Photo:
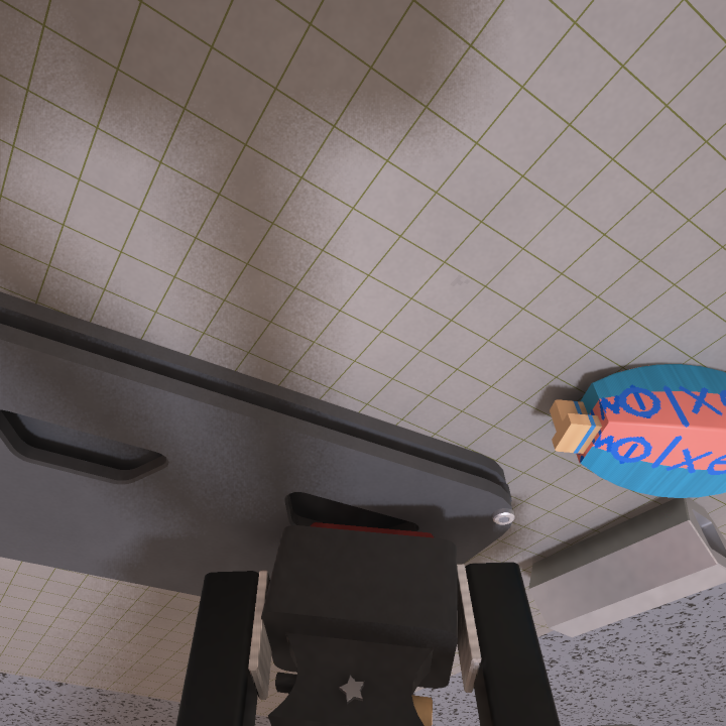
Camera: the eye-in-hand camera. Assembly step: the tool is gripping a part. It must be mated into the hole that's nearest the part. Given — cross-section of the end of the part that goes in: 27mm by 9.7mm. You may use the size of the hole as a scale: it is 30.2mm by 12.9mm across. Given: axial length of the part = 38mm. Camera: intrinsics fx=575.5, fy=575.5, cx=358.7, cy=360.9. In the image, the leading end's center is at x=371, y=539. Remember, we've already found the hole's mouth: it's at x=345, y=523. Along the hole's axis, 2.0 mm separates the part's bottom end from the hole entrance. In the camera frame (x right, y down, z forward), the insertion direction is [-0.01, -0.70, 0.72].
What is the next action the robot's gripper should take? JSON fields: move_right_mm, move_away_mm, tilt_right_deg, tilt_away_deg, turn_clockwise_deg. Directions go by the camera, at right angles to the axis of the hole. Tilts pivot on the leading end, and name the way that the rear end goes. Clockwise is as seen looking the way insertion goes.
{"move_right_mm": -5.6, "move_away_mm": -3.3, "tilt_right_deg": 7, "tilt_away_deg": 3, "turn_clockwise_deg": 29}
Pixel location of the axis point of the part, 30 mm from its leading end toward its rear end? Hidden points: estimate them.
x=354, y=687
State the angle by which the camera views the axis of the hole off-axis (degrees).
60°
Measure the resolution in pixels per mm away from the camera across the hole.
2.4
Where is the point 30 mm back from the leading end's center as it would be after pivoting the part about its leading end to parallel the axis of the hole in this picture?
x=376, y=692
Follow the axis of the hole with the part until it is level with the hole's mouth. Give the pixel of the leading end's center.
x=371, y=531
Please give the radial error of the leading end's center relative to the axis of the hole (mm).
6.6 mm
